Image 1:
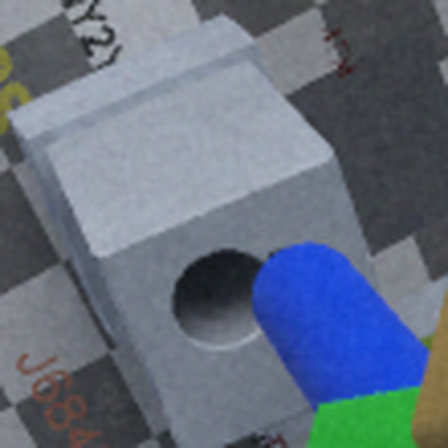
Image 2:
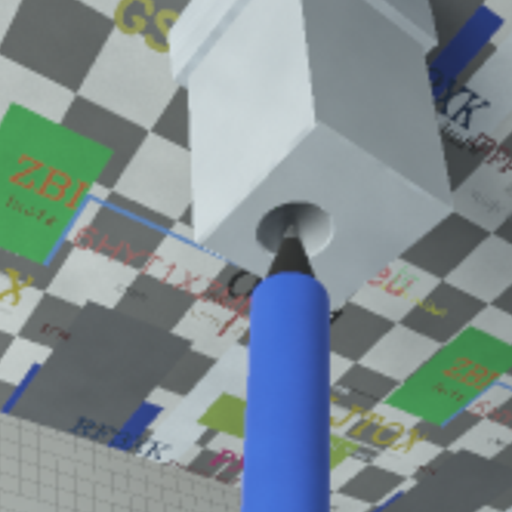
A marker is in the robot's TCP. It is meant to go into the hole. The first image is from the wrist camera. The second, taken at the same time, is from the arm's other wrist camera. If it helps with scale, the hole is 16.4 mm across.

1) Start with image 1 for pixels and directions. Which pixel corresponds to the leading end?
[274, 254]

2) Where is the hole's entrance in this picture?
[224, 300]

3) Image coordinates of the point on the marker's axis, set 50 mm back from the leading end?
[360, 367]

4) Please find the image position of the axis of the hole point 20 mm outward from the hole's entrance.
[255, 352]

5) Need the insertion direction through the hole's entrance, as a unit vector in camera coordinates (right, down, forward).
[-0.21, -0.53, 0.83]

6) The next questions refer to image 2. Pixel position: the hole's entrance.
[294, 232]

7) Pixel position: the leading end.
[291, 228]

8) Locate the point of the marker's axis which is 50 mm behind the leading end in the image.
[287, 420]

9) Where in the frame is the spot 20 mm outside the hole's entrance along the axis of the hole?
[301, 302]

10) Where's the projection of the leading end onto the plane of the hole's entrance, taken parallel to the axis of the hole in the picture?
[287, 187]

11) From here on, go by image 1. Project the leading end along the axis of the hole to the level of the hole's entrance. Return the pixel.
[255, 227]

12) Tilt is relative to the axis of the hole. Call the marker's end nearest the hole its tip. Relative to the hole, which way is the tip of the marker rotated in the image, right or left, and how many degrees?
Right, 3 degrees

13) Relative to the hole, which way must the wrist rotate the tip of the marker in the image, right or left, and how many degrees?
Left, 3 degrees

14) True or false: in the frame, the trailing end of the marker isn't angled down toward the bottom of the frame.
True

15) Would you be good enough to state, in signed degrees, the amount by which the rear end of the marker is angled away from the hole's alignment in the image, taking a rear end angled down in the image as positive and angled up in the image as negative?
-6°

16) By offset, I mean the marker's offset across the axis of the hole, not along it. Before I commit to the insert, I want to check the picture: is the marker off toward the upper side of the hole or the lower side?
It's off toward the upper side in the picture.

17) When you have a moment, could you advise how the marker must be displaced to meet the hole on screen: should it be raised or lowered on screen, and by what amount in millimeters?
Lowered, 12 mm

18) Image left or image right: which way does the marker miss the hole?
Image right

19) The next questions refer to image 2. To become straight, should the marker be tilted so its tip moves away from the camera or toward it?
It should be tilted so its tip moves toward the camera.

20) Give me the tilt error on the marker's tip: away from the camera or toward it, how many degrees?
Away from the camera, 4°

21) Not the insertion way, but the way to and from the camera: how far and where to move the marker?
13 mm farther from the camera
